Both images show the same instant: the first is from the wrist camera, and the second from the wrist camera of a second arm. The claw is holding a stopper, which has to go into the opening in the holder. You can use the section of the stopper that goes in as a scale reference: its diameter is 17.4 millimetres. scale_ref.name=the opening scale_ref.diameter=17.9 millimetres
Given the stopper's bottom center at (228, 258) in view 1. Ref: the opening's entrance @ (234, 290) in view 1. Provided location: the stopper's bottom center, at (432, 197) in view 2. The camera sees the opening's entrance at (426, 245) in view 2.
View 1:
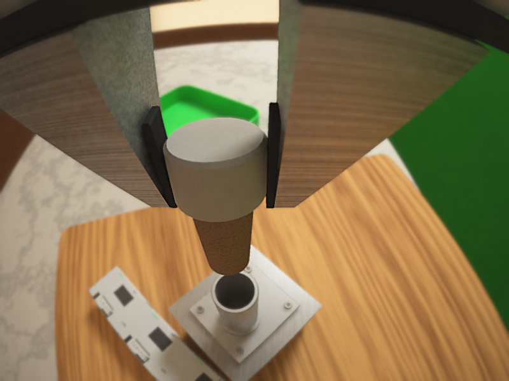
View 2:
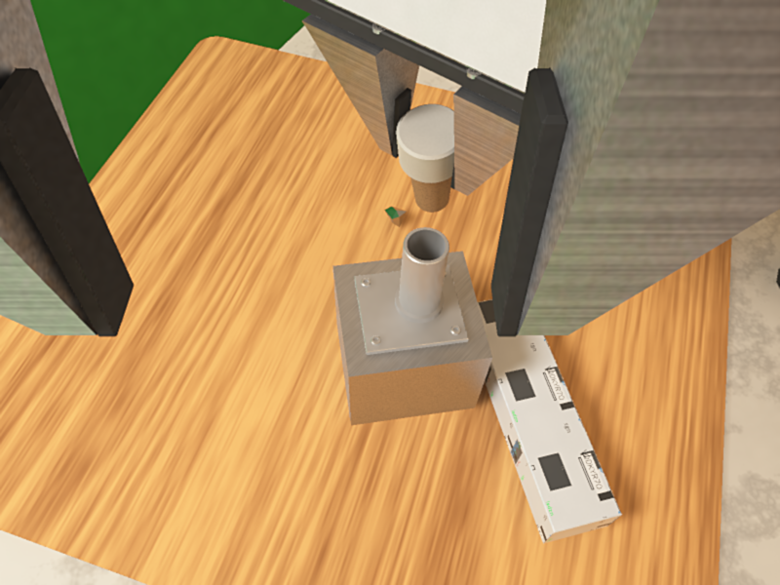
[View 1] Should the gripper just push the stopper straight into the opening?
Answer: No. Swing the stopper's rear end 11° toward the camera, pivoting on its bottom. Then push it straight in.
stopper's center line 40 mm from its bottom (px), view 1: (216, 155)
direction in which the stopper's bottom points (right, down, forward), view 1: [0.01, 0.78, 0.62]
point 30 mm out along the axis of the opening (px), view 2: (431, 201)
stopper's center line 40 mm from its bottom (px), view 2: (430, 138)
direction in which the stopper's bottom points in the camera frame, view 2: [0.07, 0.40, 0.91]
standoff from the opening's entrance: 32.7 mm
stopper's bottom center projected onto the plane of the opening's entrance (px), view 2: (426, 245)
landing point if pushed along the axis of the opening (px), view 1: (234, 290)
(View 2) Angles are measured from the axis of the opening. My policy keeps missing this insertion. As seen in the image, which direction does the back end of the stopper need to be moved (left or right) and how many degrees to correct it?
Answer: Right, 5 degrees
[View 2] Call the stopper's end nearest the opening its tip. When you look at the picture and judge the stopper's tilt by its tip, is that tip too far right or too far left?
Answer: The tip is too far right.
